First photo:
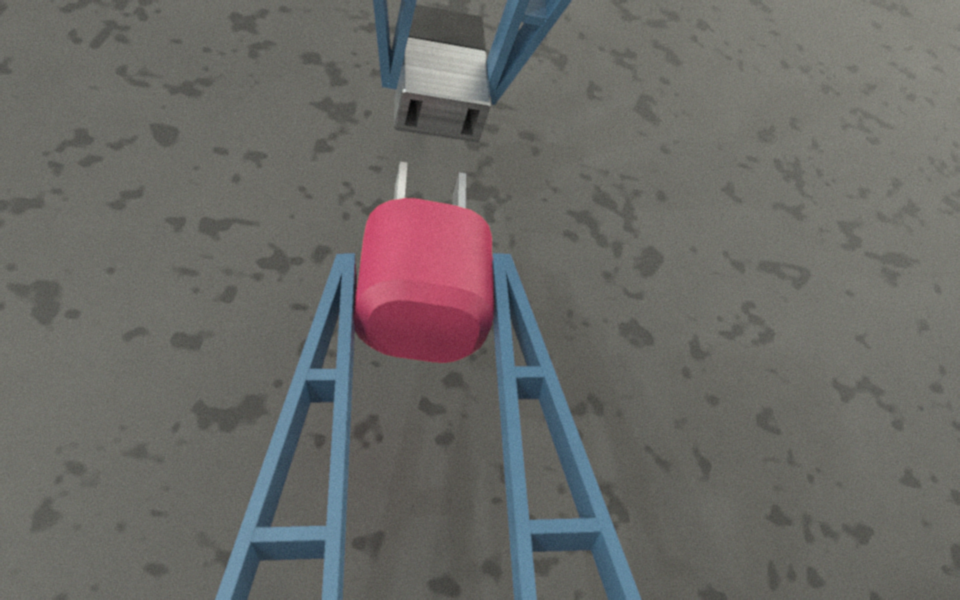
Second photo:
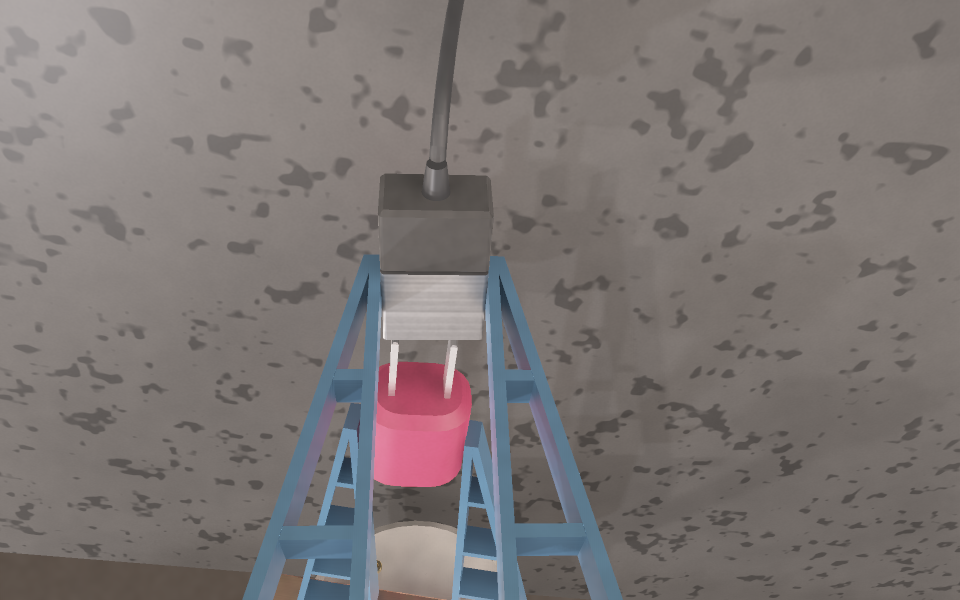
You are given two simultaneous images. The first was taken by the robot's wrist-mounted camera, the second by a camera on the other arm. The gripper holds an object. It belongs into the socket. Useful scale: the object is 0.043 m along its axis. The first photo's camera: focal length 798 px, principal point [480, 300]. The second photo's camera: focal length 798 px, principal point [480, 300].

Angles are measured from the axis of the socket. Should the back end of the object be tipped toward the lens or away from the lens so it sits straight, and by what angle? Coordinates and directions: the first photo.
Away from the lens, 5°
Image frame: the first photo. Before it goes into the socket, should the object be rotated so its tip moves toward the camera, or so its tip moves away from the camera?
It should be rotated so its tip moves toward the camera.
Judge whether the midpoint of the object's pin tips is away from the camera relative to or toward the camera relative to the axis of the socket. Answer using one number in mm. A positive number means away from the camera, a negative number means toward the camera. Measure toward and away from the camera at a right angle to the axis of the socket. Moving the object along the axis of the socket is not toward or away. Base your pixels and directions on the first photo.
6.1
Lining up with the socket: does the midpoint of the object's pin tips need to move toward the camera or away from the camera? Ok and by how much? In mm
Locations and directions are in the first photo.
toward, 6.1 mm
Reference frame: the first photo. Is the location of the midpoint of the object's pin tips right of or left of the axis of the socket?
left
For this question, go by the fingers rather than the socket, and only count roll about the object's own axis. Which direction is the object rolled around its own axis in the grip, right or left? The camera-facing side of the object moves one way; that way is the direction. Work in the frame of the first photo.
right
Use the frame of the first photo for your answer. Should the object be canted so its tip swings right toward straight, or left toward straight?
Left
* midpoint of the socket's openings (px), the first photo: [442, 117]
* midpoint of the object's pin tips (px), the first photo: [430, 177]
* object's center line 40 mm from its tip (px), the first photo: [423, 319]
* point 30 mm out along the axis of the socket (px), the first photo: [445, 220]
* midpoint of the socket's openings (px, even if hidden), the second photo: [432, 319]
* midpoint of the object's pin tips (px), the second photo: [425, 334]
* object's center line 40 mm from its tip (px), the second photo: [412, 449]
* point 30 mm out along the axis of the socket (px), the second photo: [430, 408]
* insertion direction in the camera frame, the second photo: [0.06, -0.69, -0.72]
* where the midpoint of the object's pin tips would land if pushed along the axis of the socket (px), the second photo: [425, 295]
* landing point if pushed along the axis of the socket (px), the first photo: [429, 139]
